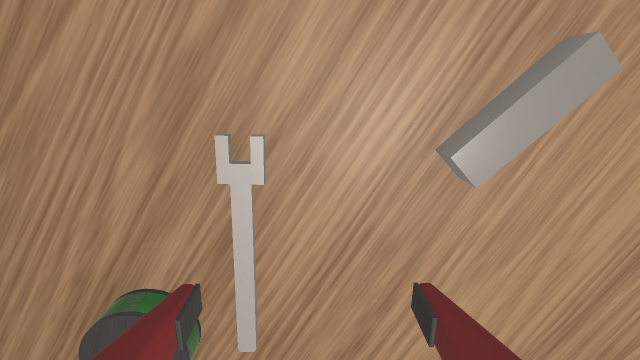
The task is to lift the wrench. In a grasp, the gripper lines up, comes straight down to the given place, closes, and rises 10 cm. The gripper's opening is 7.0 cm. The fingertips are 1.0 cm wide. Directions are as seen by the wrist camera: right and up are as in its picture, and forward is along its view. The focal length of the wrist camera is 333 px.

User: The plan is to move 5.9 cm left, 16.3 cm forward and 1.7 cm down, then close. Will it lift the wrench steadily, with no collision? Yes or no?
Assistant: Yes
